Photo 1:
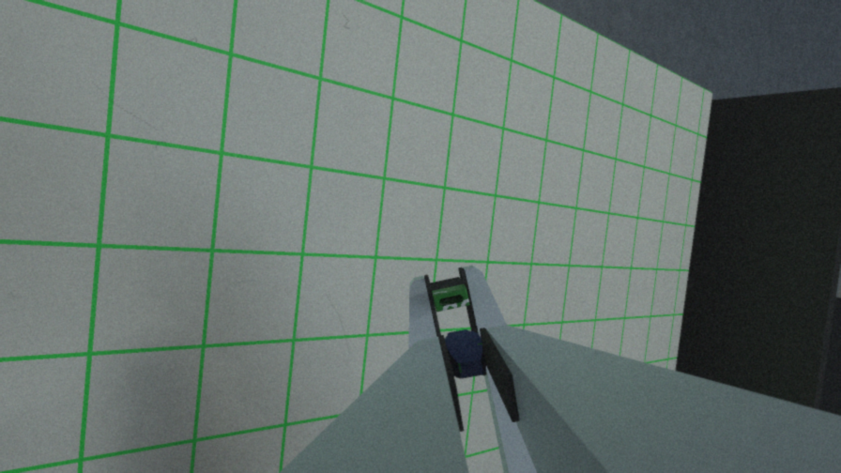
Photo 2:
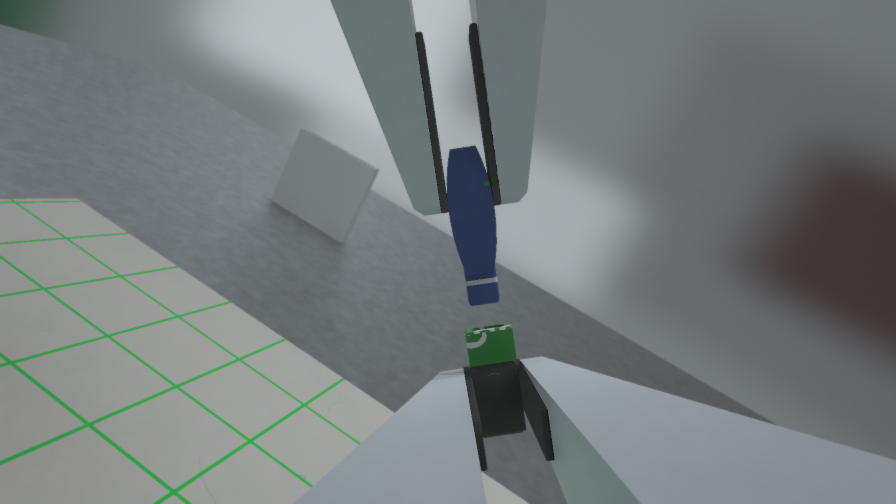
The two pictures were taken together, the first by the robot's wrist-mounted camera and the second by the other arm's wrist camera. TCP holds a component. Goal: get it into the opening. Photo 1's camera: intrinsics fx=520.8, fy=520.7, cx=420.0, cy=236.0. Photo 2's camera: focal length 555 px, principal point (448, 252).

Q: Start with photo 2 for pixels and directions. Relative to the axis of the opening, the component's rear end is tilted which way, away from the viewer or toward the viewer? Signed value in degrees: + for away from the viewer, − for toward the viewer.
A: 0
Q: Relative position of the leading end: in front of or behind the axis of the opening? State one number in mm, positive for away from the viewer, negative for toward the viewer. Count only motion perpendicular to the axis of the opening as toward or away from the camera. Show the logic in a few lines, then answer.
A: Photo 2: leading end at (484, 303), opening at (487, 327)
Photo 1: leading end at (457, 333), opening at (451, 300)
Let g be the gap along the axis, d the offset away from photo 2's camera, and s the offset to the right in photo 2
s ≈ 0.1 mm
In photo 2 it looks 4.8 mm out along the axis: 0.97 g + 0.23 d = 4.8
In photo 1 it looks 9.3 mm out along the axis: 0.21 g - 0.95 d + 0.23 s = 9.3
Solving: g = 6.9 mm, d = -8.2 mm
=> -8.2
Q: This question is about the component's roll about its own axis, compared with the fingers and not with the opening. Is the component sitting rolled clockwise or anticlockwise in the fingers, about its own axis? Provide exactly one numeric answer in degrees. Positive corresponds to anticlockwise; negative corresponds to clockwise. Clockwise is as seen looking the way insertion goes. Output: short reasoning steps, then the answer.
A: Across its leading end, its midline runs from (470, 305) to (498, 301)
Square in the fingers, that would run from (470, 305) to (498, 301)
So it's rolled about 0°
=> 0
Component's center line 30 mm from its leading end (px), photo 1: (470, 366)
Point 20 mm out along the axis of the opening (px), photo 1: (457, 315)
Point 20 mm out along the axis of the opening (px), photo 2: (474, 237)
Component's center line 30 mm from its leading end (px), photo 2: (463, 156)
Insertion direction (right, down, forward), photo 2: [0.15, 0.99, 0.09]
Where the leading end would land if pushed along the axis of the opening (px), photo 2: (489, 336)
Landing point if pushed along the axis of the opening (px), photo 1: (455, 327)
